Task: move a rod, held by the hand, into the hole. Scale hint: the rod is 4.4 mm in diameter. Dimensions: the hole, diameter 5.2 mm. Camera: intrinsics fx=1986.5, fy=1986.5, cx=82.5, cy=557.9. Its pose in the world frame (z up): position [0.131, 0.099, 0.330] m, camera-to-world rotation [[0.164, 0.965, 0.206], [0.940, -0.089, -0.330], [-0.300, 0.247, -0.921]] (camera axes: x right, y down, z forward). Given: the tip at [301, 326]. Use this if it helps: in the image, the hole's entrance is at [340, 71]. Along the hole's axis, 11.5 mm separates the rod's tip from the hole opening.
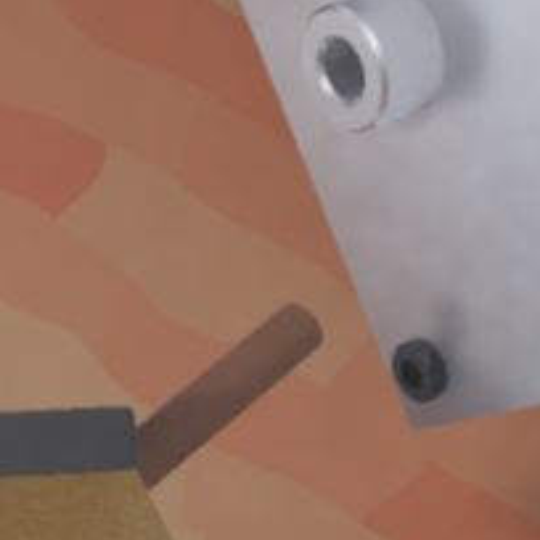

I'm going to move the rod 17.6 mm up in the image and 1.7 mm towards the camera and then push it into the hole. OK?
No. Tilt the rod's back end 12.5° up in the image and 3.0° away from the camera, pivoting on its tip. Then make that move, and slide it straight in.
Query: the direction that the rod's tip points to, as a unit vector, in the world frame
[-0.36, 0.56, -0.75]
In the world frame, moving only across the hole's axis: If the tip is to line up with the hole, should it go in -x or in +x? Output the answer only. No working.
-x
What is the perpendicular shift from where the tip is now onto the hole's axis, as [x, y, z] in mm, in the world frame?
[-17.4, -3.1, 1.2]
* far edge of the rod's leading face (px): [286, 331]
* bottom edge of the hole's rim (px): [352, 101]
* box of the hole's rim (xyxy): [319, 39, 361, 102]
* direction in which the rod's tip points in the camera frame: [0.69, -0.59, 0.43]
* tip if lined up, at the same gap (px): [229, 114]
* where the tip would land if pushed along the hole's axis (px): [408, 277]
